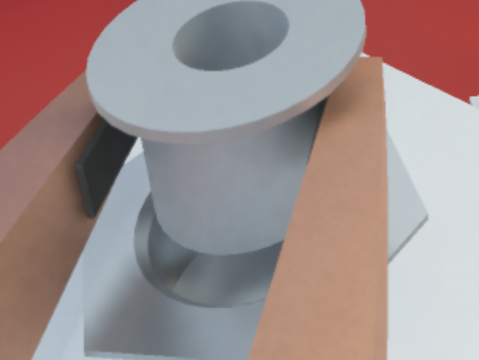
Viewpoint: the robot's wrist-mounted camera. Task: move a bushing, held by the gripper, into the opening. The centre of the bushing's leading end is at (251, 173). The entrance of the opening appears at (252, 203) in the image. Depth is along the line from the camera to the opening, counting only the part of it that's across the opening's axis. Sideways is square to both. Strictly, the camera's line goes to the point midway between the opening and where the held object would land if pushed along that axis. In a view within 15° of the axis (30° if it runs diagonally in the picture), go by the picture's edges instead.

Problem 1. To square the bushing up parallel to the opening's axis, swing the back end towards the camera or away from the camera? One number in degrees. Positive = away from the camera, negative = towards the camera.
0

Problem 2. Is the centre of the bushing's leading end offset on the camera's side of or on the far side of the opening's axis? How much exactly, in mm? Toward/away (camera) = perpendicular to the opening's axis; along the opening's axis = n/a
1.7 mm to the far side

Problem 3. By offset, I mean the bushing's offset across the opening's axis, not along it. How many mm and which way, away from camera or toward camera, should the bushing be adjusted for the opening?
1.7 mm toward the camera.

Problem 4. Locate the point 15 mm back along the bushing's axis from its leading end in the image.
(241, 102)

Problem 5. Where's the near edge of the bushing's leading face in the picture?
(262, 248)

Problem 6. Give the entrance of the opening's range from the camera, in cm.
15.9 cm

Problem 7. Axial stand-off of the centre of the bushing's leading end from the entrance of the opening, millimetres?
4.6 mm

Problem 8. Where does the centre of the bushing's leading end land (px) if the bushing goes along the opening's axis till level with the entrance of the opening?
(254, 194)

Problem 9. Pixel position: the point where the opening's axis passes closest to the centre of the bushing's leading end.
(249, 182)
